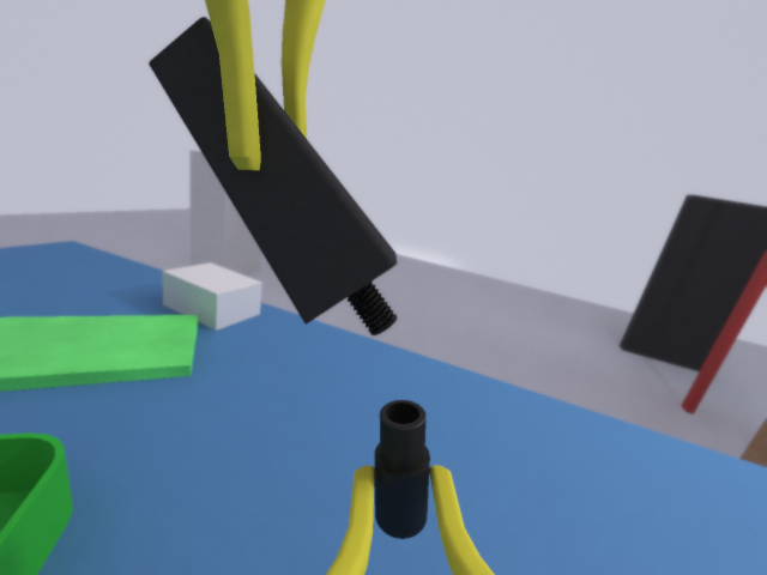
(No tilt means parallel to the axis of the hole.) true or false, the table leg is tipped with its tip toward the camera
true

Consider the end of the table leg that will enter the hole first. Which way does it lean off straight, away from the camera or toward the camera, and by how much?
Toward the camera, 3°

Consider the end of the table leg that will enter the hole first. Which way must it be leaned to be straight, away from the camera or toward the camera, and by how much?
Away from the camera, 3°

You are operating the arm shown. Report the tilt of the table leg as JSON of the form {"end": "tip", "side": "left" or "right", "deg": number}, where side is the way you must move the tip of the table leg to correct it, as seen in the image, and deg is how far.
{"end": "tip", "side": "left", "deg": 34}

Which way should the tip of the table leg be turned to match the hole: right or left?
Left

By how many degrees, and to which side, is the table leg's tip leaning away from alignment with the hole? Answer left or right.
34 degrees, right

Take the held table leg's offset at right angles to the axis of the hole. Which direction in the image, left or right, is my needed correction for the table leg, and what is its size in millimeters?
Right, 4.9 mm

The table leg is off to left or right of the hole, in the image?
Left

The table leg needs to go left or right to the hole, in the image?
Right

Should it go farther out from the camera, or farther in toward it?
Farther out from the camera, 1.6 mm.
